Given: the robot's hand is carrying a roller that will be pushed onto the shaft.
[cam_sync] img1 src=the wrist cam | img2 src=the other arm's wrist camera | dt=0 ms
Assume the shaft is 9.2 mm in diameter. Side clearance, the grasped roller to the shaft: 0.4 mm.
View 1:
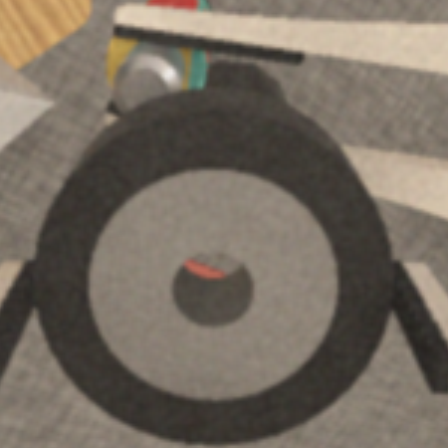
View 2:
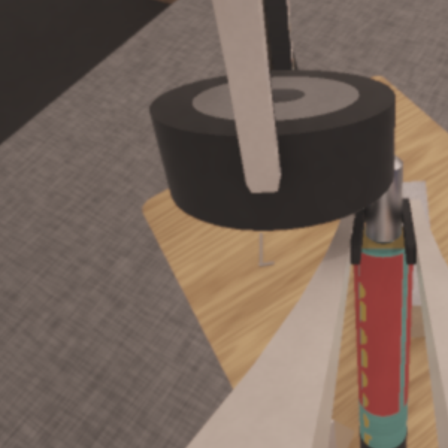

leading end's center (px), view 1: x=213, y=244
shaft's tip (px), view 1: x=145, y=91
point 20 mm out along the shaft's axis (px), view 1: x=131, y=124
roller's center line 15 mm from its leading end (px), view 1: x=213, y=285
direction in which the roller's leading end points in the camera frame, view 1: [0.02, -0.35, 0.94]
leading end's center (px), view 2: x=287, y=176
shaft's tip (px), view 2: x=383, y=157
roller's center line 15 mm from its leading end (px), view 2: x=279, y=103
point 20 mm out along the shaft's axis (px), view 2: x=383, y=67
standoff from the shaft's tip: 0.6 mm
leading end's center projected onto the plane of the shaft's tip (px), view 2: x=287, y=178
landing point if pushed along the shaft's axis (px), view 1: x=213, y=242
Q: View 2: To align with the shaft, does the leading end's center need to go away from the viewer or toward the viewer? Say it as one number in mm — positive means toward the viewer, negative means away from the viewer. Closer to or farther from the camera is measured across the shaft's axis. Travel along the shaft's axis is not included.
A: -9.4
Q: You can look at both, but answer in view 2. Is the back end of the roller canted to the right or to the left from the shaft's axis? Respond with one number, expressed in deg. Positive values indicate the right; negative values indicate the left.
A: 0.2
